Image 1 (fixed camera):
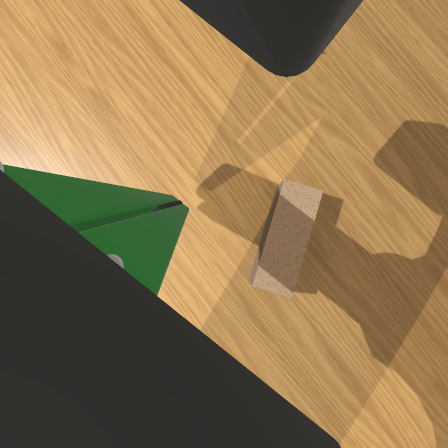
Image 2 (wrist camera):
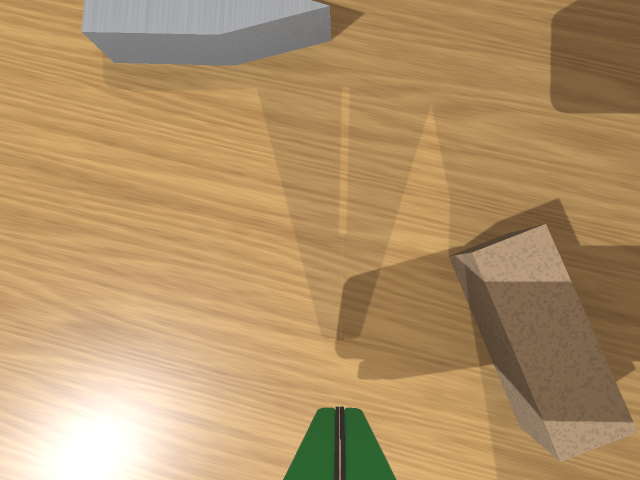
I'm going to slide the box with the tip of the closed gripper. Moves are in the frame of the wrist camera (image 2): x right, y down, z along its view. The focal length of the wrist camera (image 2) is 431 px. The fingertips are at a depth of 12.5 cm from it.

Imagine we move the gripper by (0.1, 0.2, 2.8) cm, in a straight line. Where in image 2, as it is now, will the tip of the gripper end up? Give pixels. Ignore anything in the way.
(339, 388)

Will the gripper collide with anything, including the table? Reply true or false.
true

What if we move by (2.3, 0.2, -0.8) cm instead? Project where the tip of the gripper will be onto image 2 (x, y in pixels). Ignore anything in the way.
(426, 434)

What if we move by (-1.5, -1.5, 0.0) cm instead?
(287, 362)

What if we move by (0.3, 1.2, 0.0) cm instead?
(350, 457)
